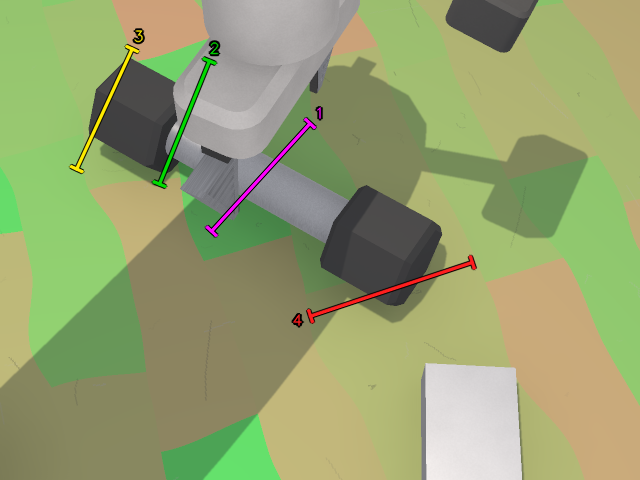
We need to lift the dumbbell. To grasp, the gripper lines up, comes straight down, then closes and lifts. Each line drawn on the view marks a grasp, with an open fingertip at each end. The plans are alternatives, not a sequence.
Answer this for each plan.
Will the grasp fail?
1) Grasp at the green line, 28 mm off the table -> Yes.
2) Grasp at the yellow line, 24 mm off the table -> Yes.
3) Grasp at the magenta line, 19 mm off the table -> No.
